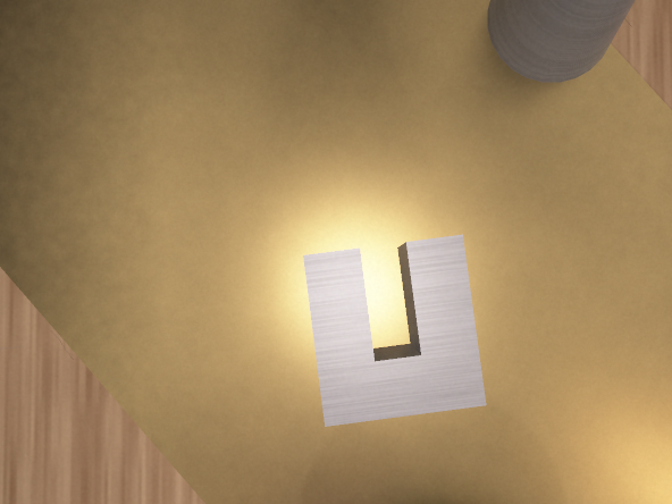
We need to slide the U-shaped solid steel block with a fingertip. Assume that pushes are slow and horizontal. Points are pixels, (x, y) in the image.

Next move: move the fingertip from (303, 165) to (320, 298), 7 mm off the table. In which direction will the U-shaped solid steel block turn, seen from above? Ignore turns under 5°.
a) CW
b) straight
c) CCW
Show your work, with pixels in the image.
In the image, it goes mostly down.
The center of mass is at (391, 332).
The push's line passes left of the center of mass.
Pushing down, left of the center of mass, turns it counterclockwise.
Answer: c
